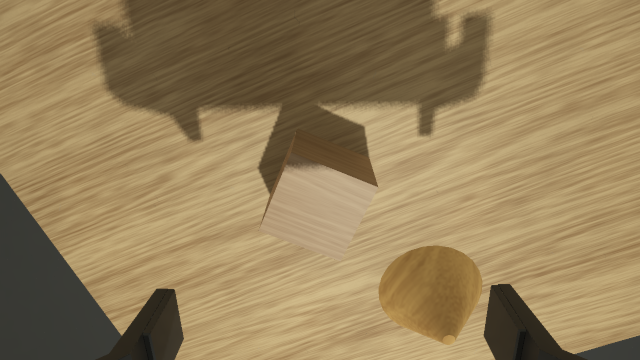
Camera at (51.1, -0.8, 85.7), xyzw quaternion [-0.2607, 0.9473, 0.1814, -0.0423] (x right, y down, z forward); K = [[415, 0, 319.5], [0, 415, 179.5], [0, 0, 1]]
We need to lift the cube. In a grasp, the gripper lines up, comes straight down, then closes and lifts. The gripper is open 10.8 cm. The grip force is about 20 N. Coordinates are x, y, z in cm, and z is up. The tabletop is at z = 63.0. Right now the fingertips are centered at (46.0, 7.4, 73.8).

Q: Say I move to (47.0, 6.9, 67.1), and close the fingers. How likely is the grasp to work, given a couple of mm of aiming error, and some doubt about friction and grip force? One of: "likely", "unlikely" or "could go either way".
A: likely

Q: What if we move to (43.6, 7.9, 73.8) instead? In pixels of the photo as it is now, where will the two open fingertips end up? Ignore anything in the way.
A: (233, 351) and (529, 348)

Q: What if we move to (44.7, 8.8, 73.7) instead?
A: (195, 355) and (487, 352)
